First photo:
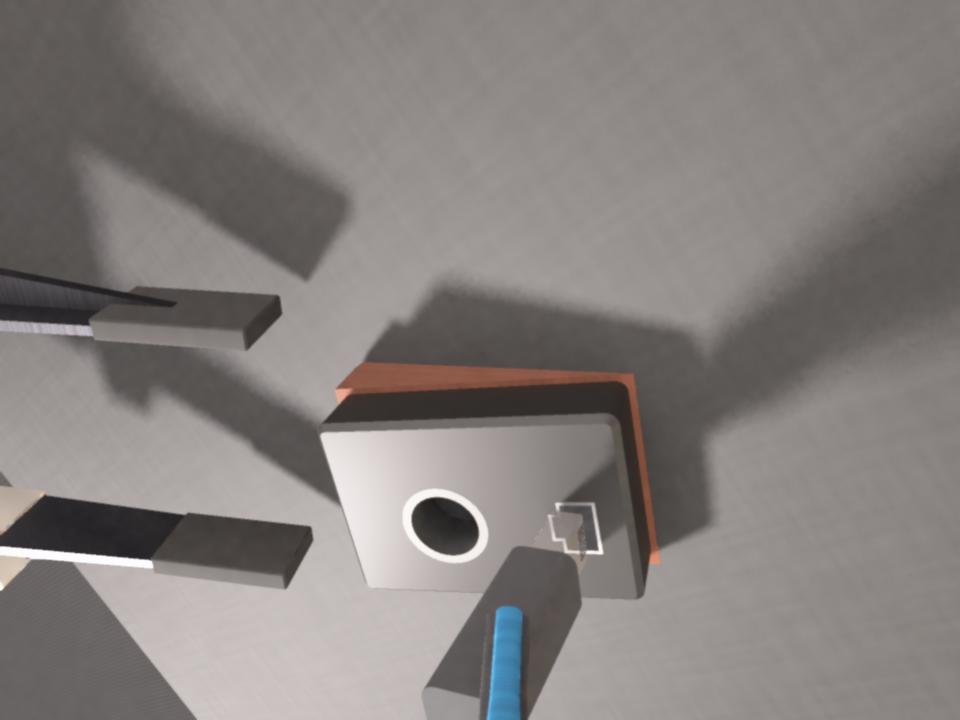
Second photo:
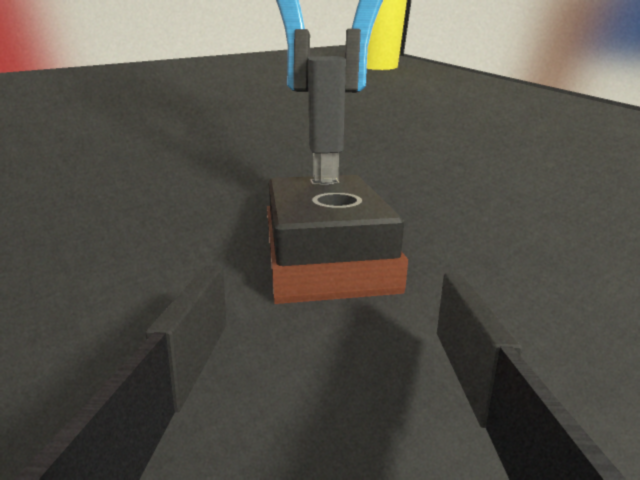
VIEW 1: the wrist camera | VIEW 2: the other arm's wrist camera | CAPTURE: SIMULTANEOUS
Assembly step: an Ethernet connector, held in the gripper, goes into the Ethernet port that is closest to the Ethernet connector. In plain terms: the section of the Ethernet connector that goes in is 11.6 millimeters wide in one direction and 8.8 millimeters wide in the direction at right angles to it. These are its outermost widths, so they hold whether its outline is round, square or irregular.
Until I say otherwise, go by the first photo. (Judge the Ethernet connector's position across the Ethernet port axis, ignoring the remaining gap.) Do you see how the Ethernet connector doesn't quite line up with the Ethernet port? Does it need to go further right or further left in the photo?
It needs to go further right.
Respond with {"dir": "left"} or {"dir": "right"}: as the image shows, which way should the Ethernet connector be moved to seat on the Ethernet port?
{"dir": "right"}
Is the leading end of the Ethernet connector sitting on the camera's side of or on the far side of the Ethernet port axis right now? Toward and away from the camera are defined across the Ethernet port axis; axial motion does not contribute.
Far side
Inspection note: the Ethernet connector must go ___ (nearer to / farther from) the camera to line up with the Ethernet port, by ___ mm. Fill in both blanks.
Nearer to, 1 mm
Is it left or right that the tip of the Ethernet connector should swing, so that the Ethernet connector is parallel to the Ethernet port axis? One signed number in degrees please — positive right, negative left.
-7.9
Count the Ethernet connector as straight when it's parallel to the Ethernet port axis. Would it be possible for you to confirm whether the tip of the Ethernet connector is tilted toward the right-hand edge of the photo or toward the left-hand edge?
It is tilted toward the right-hand edge.
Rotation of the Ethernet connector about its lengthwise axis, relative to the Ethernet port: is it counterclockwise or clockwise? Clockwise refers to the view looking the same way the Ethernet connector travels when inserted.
Clockwise
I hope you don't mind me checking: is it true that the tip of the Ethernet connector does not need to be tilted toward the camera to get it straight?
Yes
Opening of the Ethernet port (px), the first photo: [579, 528]
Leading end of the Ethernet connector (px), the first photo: [570, 534]
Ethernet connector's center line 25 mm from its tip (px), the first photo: [528, 610]
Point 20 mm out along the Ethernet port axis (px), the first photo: [561, 589]
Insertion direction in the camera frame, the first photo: [0.28, -0.43, 0.86]
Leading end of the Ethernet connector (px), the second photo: [325, 178]
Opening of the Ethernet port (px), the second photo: [324, 180]
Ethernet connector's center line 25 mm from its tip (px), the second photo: [326, 127]
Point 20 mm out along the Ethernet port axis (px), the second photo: [324, 140]
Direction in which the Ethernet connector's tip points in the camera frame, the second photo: [0.01, 0.86, 0.52]
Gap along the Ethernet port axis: 2 mm
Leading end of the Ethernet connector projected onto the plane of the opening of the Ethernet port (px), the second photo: [325, 181]
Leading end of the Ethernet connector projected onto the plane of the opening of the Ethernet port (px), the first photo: [572, 529]
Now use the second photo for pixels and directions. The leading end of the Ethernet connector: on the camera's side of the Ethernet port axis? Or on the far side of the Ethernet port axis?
Camera's side
